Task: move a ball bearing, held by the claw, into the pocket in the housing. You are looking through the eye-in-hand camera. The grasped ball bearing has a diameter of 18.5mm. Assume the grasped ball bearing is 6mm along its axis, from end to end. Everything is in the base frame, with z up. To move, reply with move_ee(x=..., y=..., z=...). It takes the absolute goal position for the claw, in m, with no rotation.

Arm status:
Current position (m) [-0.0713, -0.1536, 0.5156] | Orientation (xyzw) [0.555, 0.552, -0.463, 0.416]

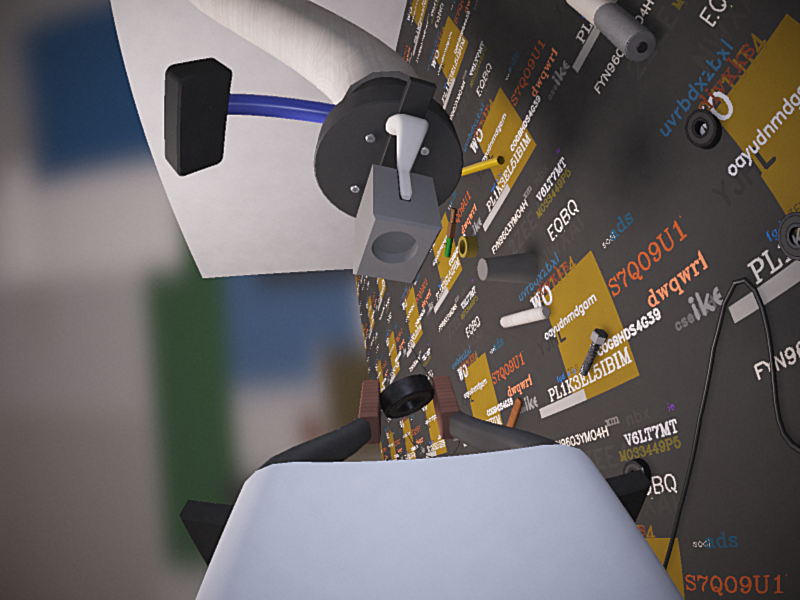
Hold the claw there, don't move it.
move_ee(x=-0.0713, y=-0.1536, z=0.5156)
